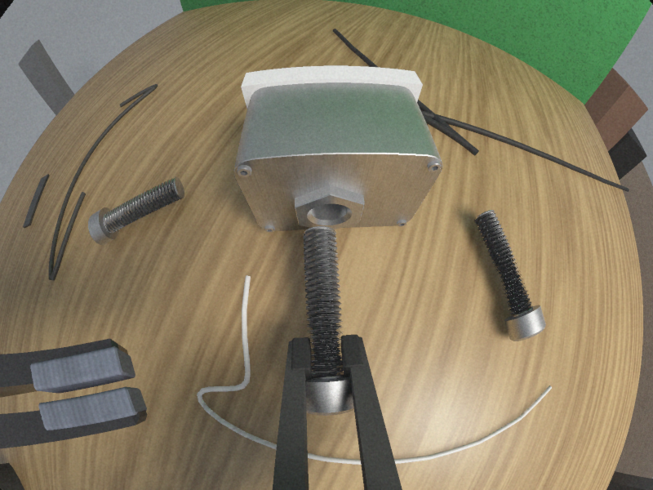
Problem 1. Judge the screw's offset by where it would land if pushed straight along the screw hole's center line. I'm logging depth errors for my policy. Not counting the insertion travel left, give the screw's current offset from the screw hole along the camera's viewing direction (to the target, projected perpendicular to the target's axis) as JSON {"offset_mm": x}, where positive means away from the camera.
{"offset_mm": 3.3}
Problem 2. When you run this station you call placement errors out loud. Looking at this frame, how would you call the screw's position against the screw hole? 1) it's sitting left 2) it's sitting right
1
